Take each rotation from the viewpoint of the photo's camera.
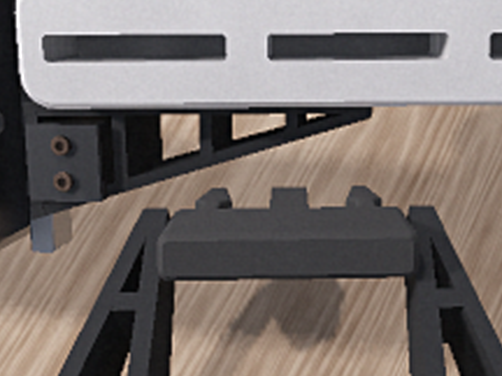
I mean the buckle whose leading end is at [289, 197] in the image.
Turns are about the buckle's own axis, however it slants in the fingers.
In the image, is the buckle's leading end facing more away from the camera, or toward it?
away

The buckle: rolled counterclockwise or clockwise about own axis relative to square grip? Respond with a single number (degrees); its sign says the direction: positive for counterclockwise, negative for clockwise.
0
